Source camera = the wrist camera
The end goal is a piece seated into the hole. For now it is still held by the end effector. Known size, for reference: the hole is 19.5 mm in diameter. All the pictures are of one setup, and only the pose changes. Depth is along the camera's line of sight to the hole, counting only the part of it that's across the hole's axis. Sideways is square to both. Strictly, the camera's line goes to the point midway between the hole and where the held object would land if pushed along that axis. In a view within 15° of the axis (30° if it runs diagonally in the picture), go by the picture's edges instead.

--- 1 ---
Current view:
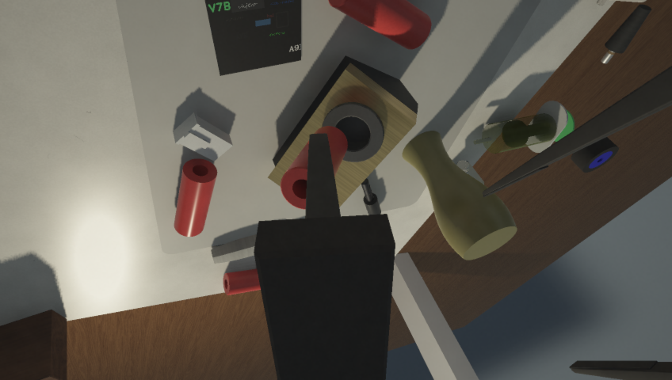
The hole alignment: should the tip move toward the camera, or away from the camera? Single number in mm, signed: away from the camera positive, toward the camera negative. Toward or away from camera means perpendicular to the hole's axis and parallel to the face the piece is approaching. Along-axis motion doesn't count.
-5
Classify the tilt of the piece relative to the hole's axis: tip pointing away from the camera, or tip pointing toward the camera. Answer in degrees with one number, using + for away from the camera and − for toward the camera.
4
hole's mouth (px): (352, 134)
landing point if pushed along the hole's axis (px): (334, 134)
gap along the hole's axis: 12 mm

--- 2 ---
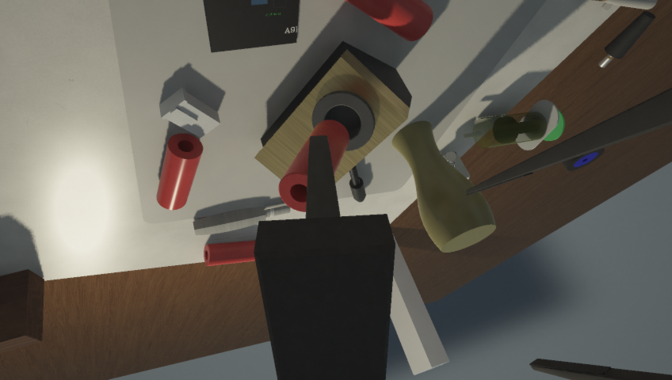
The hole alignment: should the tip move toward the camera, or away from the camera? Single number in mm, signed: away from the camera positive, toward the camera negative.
-4
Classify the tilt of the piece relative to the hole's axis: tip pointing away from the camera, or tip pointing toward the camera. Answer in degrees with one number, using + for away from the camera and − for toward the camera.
1
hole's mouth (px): (342, 123)
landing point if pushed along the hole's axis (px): (335, 127)
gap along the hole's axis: 11 mm

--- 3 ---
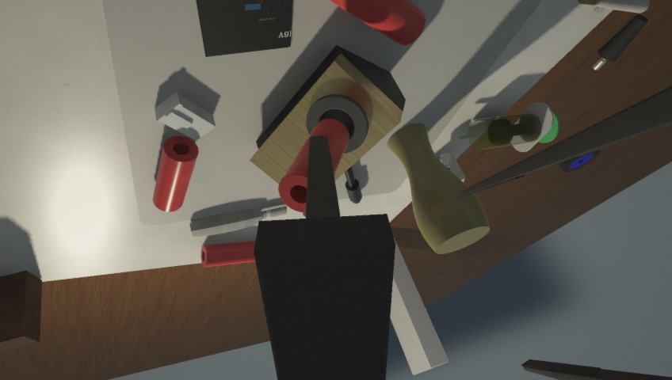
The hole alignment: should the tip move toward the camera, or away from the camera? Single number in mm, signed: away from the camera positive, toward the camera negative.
0
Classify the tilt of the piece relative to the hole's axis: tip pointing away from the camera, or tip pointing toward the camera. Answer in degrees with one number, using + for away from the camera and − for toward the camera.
0
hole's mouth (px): (336, 126)
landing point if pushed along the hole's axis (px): (336, 126)
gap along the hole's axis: 12 mm

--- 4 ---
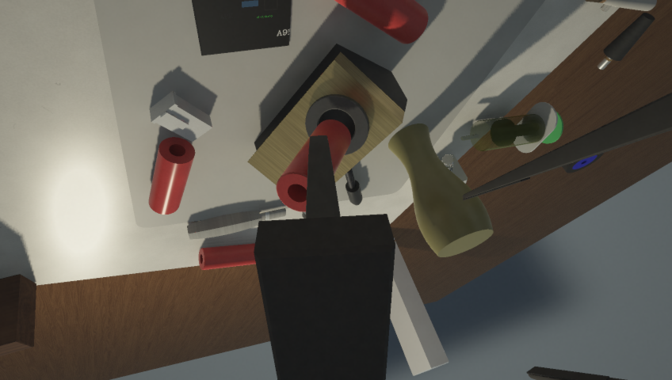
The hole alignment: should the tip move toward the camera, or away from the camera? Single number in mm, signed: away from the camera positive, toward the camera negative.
-3
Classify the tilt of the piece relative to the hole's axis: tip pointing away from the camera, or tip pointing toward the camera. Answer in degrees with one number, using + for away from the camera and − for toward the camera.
0
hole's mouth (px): (336, 127)
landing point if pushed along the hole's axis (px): (335, 131)
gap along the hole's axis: 6 mm

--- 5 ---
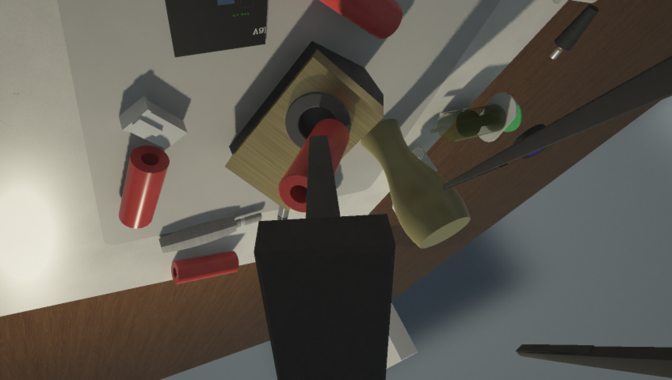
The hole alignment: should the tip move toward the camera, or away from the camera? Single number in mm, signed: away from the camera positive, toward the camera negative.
-2
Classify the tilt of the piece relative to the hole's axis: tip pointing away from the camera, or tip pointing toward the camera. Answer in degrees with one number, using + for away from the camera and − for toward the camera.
-2
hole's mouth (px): (317, 125)
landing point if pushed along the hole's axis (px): (331, 133)
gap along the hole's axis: 3 mm

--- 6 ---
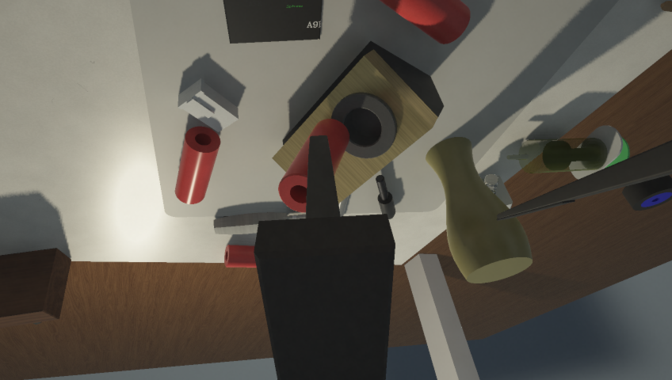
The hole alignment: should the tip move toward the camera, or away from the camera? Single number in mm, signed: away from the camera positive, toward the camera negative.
-15
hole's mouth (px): (362, 127)
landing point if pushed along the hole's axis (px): (332, 134)
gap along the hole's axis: 2 mm

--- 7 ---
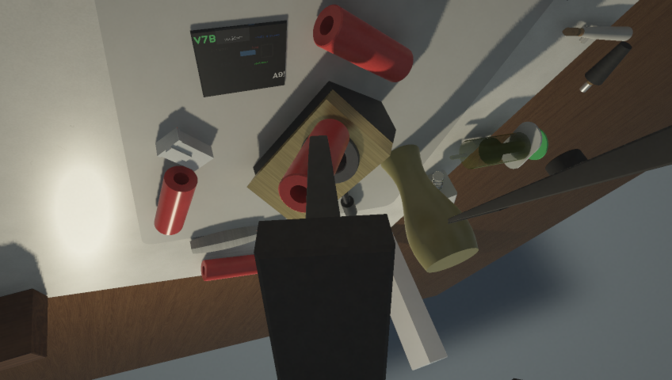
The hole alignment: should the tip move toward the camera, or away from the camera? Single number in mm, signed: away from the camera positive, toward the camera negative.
19
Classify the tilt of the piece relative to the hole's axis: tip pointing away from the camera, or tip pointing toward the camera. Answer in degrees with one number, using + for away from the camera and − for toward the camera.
1
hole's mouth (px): (329, 158)
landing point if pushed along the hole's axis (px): (335, 127)
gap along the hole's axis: 9 mm

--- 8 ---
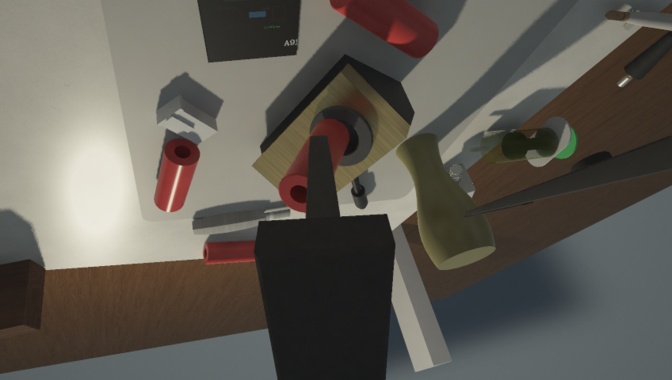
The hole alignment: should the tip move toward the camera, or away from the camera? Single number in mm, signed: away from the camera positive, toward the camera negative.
0
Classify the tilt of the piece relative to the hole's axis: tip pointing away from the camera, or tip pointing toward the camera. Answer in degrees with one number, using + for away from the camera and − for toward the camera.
2
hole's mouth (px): (340, 138)
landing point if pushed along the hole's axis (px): (332, 133)
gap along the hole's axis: 3 mm
